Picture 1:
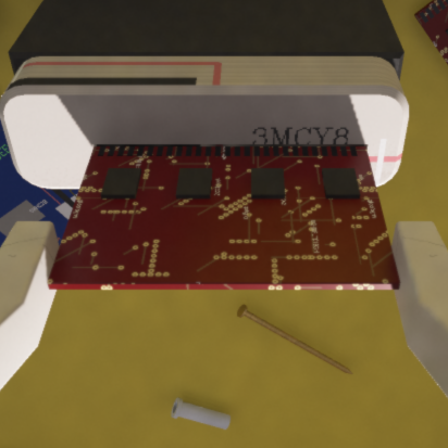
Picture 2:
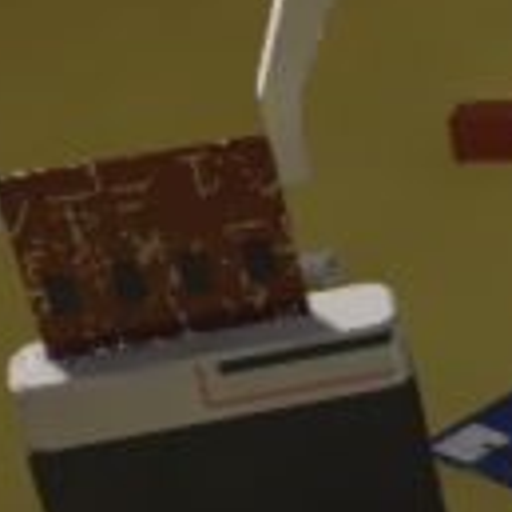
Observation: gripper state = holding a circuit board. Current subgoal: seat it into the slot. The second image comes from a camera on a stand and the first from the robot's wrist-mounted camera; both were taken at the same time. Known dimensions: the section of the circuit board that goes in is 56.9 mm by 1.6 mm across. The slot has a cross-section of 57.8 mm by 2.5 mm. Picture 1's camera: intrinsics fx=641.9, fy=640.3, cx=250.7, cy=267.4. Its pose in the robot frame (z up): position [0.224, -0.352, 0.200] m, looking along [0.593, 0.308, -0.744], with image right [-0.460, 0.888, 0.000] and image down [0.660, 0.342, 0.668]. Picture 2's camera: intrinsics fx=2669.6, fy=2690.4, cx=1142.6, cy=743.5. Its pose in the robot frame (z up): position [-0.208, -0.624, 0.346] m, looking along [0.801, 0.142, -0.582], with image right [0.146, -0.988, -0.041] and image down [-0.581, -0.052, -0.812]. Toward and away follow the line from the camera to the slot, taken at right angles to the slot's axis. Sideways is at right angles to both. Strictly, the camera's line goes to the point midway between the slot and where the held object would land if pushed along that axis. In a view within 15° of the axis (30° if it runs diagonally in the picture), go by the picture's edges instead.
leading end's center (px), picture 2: [181, 334]
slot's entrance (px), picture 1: [230, 149]
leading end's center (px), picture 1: [230, 149]
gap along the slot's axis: 0 mm
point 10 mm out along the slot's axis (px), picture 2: [170, 293]
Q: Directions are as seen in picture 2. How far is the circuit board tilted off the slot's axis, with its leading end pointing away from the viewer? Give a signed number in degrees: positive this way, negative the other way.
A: 0
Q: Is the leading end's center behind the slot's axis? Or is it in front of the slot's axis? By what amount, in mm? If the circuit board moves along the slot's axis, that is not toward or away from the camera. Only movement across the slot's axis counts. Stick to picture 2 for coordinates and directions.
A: 0 mm
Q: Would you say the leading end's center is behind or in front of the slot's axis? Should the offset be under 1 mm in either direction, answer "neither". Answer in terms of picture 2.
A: neither
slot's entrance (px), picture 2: [181, 335]
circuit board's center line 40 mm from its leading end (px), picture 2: [134, 164]
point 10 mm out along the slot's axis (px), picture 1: [228, 176]
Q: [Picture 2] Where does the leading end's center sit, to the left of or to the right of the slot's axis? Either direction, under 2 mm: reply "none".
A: none
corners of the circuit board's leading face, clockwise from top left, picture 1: [98, 145], [362, 145], [361, 152], [99, 152]
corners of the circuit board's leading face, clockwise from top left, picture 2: [51, 356], [307, 310], [307, 313], [51, 359]
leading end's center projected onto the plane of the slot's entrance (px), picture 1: [230, 148]
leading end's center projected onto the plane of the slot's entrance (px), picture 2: [181, 335]
